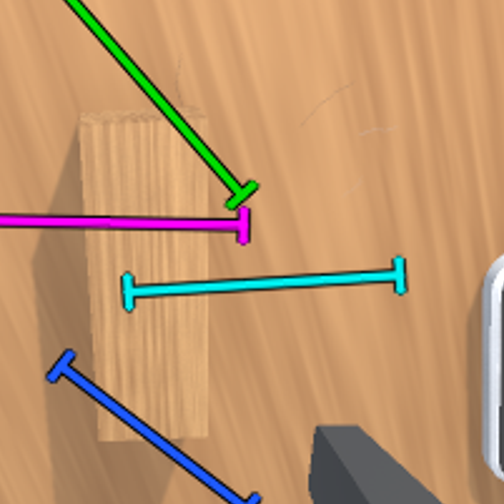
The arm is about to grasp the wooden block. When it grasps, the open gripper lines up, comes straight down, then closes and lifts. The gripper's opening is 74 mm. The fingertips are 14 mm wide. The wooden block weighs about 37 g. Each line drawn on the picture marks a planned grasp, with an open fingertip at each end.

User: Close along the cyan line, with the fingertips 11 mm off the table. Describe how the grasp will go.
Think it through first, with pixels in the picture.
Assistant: Open fingertips: [128, 292] and [399, 275]
Way in: a finger hits the wooden block at [110, 328].
Answer: A finger hits the wooden block on the way in.
